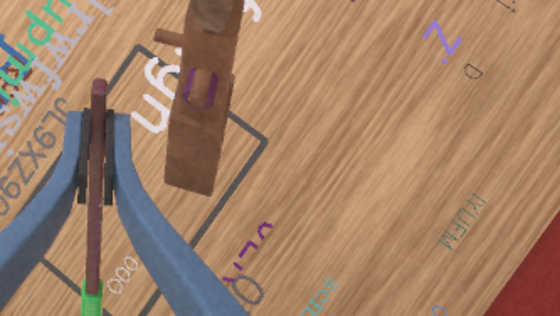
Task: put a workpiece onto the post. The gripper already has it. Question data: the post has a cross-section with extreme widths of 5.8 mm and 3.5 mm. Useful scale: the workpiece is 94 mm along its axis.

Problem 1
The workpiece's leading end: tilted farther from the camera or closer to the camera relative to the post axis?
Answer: farther
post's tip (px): (99, 84)
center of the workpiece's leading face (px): (193, 162)

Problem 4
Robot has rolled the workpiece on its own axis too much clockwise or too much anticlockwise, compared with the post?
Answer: clockwise

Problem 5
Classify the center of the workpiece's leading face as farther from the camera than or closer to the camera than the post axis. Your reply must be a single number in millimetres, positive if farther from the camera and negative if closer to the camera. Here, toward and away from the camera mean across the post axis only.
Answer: -26.1

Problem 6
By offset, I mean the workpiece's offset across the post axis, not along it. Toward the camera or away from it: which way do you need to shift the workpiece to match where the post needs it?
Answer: Away
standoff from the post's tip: 2.8 mm
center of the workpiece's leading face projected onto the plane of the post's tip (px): (192, 174)

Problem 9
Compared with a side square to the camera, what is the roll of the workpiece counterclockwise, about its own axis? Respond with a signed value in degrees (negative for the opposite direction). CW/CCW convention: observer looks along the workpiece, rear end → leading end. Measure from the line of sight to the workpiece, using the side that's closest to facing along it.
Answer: -4
